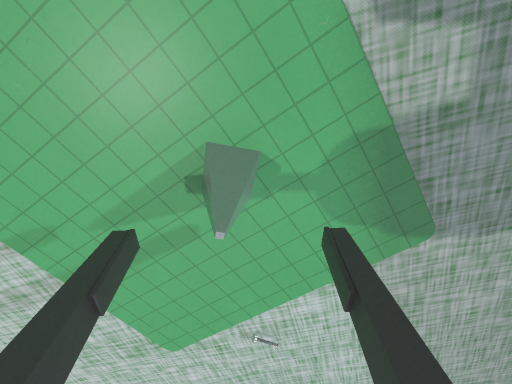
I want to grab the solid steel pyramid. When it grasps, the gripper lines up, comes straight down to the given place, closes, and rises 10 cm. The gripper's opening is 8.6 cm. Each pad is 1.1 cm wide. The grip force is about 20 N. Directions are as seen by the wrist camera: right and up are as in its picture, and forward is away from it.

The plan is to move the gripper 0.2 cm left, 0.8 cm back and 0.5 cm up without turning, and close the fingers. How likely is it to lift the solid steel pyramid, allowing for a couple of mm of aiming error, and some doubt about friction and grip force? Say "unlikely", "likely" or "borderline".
likely

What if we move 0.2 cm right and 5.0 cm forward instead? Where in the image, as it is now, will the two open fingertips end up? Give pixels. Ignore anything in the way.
[175, 224] and [306, 223]

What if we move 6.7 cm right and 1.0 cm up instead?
[281, 216] and [463, 214]

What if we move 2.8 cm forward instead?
[159, 229] and [310, 227]
